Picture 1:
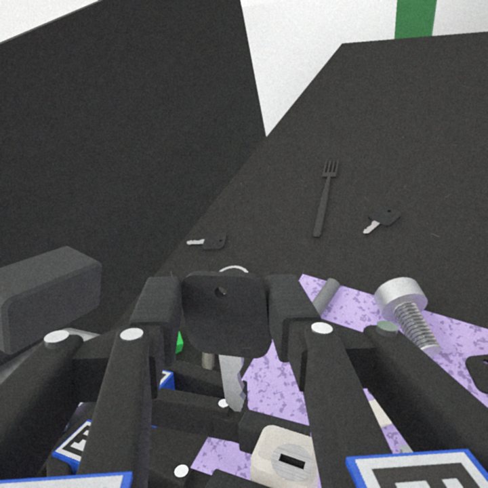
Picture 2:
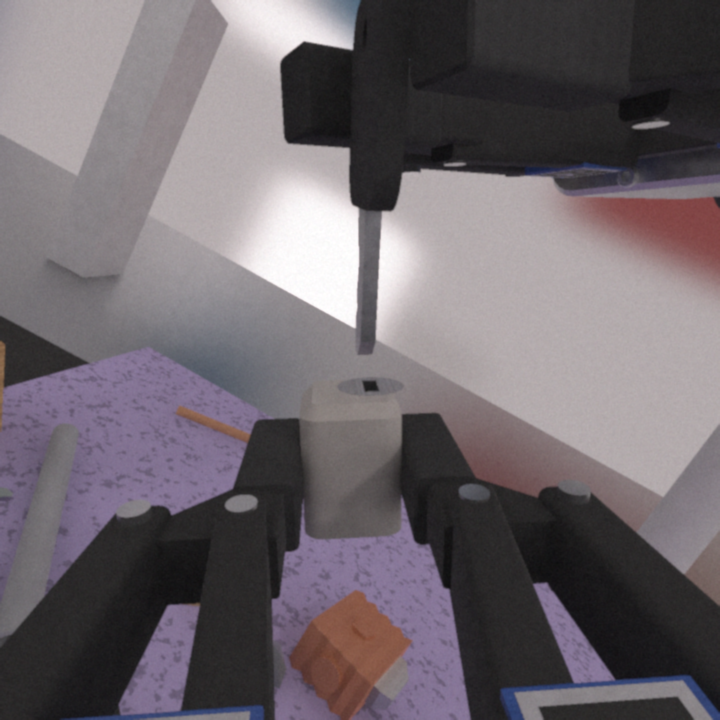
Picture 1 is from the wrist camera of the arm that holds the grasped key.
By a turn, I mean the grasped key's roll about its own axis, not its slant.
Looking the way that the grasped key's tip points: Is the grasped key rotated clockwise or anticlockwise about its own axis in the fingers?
Clockwise

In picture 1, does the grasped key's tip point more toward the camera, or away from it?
Away
